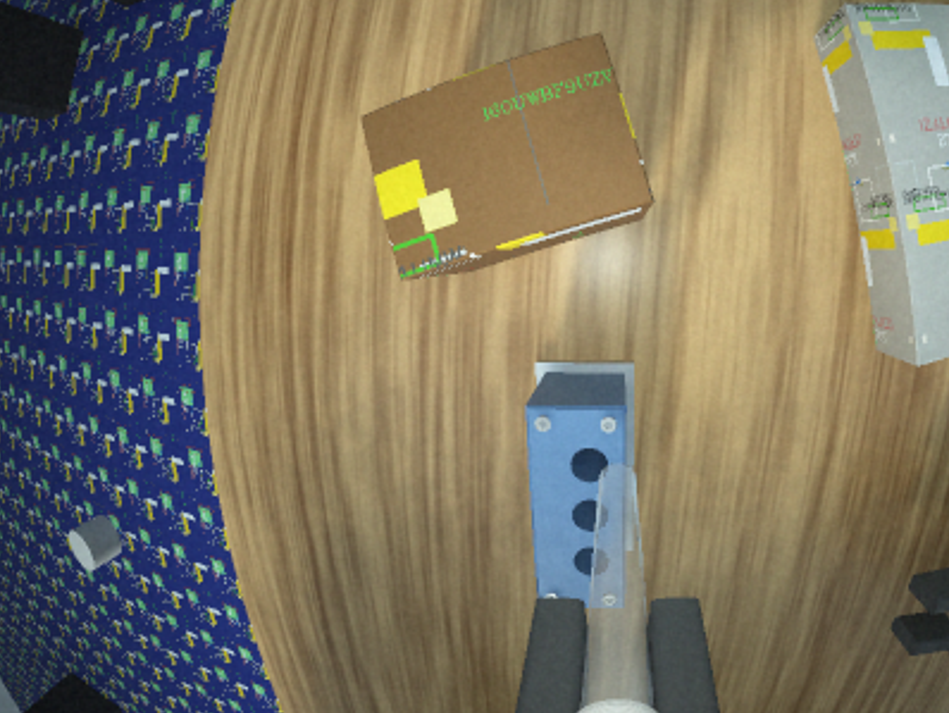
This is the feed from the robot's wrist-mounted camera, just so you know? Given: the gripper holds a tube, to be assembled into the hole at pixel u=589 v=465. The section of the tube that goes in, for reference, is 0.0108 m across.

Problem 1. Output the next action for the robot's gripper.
Move the tube 8.8 mm left and 1.6 mm away from the camera. Then slide it straight in.
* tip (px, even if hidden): [617, 478]
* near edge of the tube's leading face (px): [618, 463]
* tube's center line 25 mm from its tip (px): [617, 518]
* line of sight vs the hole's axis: 23°
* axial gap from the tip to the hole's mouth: 12.7 mm
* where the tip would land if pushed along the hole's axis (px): [617, 462]
